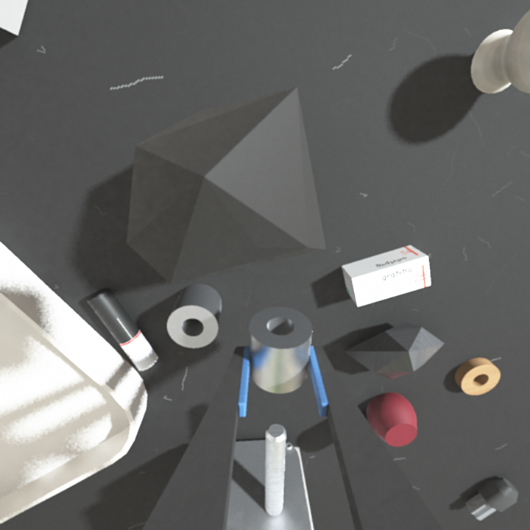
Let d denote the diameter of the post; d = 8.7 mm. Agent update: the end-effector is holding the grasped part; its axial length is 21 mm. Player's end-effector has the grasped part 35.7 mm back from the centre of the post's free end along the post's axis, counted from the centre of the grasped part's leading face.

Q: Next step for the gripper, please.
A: Swing the grasped part's tail end 7° away from the viewer, pivoting on its leading end. Move the grasped part 3 mm away from the viewer. Then slide it straight on.
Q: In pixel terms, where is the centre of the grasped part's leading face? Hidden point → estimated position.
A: (278, 369)
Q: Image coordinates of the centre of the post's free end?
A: (275, 430)
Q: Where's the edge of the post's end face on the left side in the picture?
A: (268, 430)
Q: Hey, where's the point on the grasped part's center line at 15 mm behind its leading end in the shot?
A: (280, 339)
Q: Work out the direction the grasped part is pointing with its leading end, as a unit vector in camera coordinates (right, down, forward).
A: [-0.02, 0.87, 0.49]
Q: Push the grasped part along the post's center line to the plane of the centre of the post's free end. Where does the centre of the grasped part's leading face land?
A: (276, 436)
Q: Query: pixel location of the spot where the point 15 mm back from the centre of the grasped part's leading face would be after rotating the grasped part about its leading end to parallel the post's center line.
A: (279, 335)
